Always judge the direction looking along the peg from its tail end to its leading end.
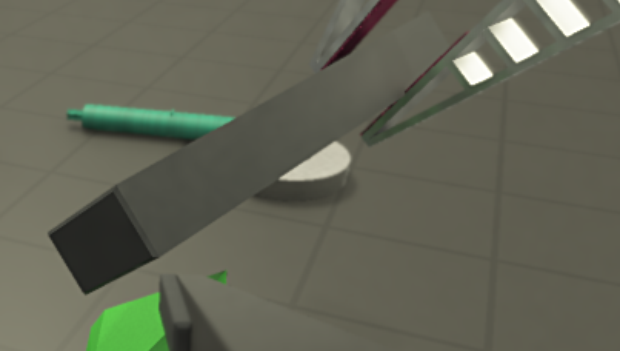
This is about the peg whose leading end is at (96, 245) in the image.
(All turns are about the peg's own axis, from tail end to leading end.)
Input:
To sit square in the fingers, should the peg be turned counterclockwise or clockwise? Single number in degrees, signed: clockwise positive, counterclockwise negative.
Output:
+12
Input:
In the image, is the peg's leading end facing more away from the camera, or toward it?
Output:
Toward
